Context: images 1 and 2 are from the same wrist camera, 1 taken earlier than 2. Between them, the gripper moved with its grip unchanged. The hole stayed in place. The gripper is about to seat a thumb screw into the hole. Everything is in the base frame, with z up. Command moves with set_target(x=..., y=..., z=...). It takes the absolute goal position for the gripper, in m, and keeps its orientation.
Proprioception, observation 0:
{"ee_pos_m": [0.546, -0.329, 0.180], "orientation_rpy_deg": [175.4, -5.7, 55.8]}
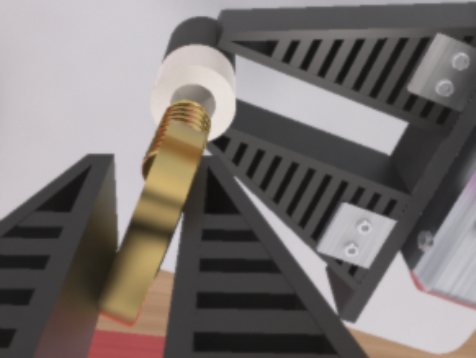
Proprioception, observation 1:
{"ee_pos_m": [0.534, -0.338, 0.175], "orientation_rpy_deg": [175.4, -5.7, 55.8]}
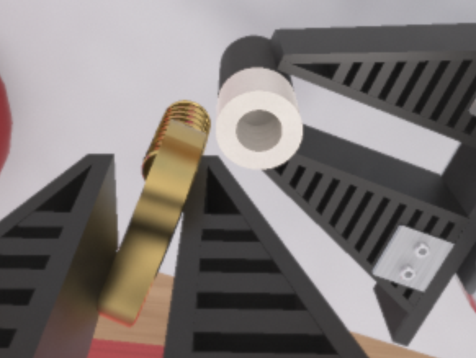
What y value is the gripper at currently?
-0.338 m

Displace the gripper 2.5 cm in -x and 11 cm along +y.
set_target(x=0.509, y=-0.228, z=0.175)
